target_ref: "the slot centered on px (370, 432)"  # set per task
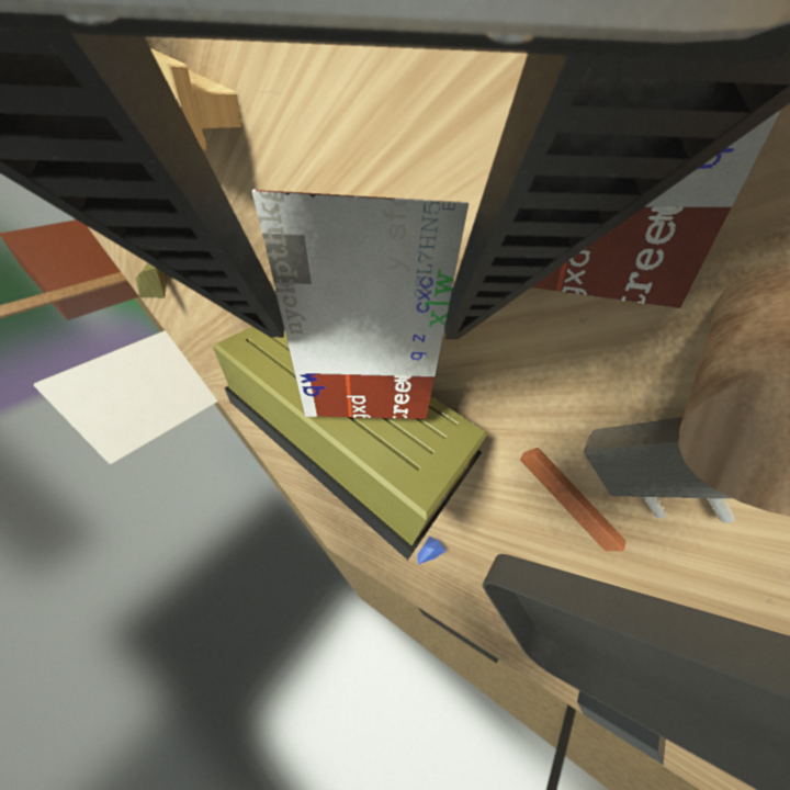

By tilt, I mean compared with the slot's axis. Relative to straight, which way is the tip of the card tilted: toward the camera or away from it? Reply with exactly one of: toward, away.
toward
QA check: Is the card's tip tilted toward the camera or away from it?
The tip is tilted 3° toward the camera.
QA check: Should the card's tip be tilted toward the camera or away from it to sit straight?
The tip should be tilted 3° away from the camera.
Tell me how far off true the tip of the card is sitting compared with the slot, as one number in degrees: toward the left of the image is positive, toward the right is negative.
-4°
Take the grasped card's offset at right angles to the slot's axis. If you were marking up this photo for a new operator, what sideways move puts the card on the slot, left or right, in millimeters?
Right, 3 mm
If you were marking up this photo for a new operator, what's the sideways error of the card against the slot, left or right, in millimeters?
Left, 3 mm
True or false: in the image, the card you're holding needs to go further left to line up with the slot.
False
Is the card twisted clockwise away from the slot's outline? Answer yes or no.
No
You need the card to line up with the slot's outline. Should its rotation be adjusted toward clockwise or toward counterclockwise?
It should be adjusted toward clockwise.
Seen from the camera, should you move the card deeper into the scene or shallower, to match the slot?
Shallower
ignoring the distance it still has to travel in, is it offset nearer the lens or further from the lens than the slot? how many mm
further from the lens, 4 mm
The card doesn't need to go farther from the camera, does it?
No, it doesn't.
